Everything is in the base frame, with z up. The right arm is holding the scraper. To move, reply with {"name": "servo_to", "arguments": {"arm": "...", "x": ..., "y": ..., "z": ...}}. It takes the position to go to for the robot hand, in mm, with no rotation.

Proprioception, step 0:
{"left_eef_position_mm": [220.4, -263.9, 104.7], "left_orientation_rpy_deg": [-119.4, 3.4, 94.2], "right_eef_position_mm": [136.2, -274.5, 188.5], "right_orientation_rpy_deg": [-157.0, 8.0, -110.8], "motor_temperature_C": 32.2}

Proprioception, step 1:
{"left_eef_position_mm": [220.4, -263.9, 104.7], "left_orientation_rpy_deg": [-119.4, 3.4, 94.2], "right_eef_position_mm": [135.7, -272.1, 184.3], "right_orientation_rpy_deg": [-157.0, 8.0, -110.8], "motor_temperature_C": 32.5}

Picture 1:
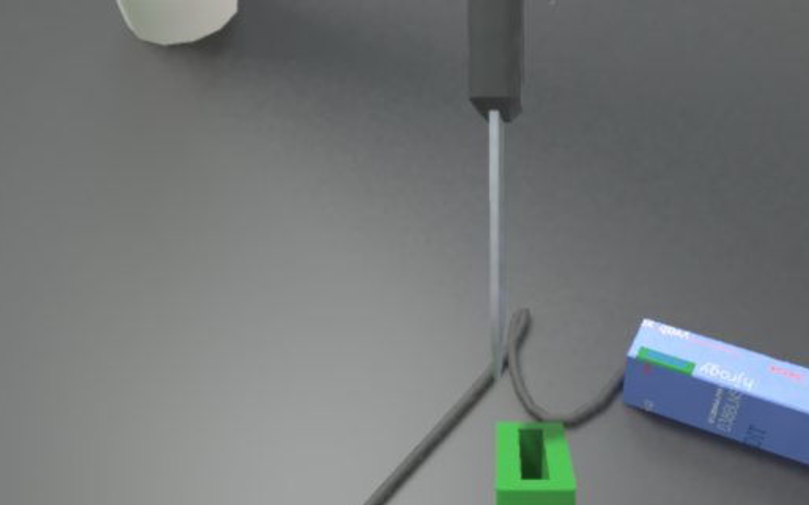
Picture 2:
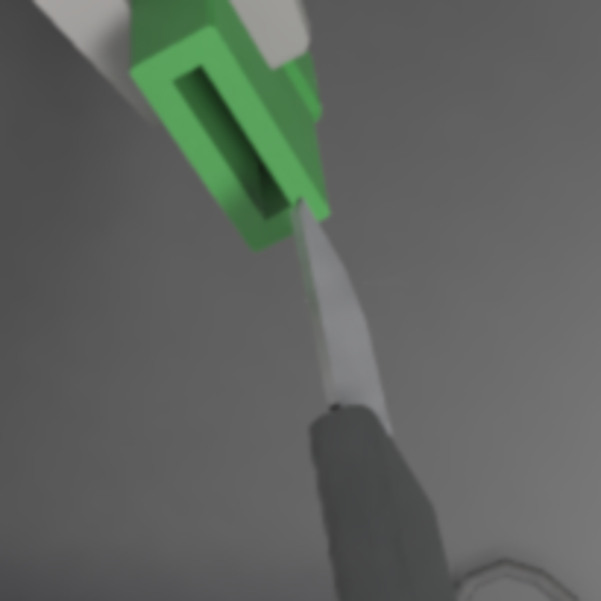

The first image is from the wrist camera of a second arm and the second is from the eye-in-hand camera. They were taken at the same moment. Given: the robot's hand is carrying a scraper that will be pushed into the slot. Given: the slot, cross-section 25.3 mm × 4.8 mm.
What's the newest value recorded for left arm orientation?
[-119.4, 3.4, 94.2]
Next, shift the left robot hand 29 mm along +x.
{"name": "servo_to", "arguments": {"arm": "left", "x": 249.4, "y": -263.9, "z": 104.7}}
